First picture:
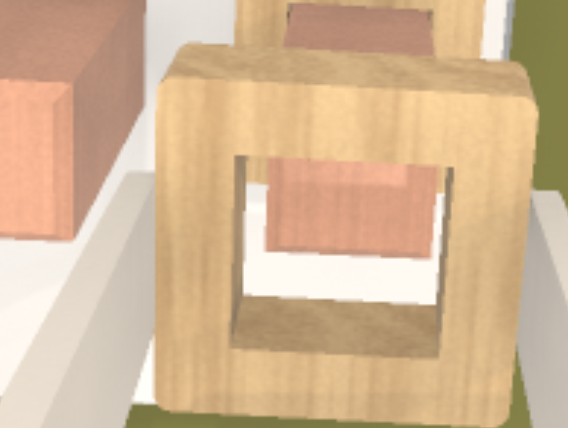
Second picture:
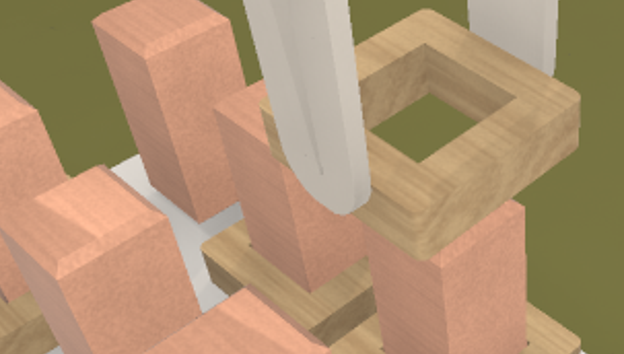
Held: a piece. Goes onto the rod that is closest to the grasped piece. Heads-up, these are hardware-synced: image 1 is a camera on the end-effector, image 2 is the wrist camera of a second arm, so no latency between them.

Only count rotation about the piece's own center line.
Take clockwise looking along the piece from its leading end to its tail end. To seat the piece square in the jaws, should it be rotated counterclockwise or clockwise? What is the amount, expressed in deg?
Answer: 0 degrees
